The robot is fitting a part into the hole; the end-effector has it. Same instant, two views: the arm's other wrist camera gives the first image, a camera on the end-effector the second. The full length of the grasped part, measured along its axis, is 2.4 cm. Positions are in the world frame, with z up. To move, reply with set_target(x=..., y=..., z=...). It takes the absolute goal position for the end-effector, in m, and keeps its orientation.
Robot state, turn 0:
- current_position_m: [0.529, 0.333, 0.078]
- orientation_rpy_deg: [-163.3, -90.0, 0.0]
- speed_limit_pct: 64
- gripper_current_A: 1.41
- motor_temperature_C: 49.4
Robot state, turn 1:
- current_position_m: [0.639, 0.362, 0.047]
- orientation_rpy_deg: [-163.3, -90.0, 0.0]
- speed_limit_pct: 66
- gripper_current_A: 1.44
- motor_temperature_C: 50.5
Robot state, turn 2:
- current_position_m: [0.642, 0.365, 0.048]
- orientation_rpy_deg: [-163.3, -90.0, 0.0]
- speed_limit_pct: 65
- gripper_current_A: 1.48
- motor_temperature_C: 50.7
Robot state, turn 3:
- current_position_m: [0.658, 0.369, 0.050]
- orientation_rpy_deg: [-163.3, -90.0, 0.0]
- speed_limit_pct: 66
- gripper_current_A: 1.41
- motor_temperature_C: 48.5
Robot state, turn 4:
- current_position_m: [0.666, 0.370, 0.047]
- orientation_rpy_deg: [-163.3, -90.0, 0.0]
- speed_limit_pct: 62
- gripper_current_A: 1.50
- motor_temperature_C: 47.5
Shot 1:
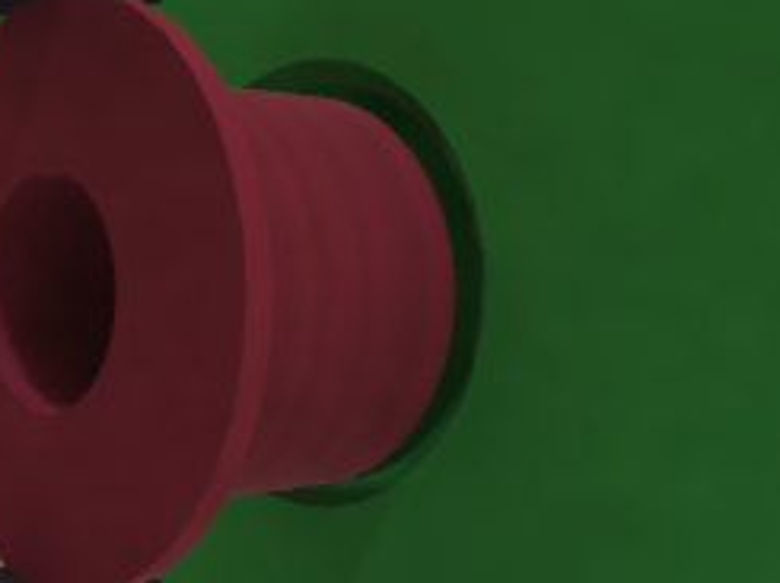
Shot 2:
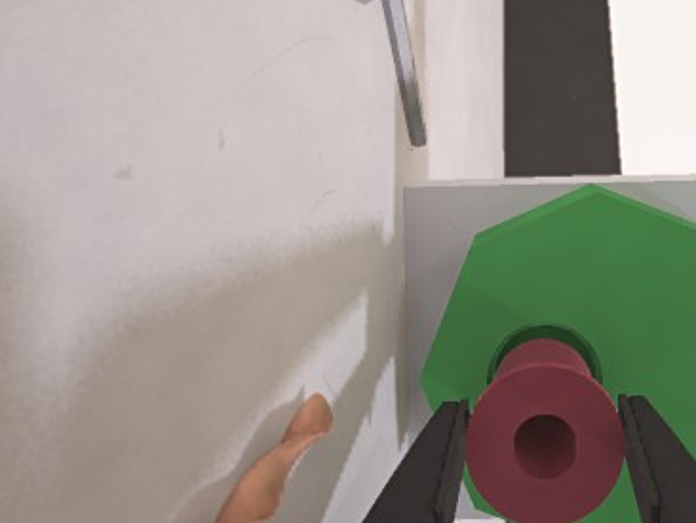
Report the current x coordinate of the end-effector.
0.666
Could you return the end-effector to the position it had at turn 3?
set_target(x=0.658, y=0.369, z=0.050)
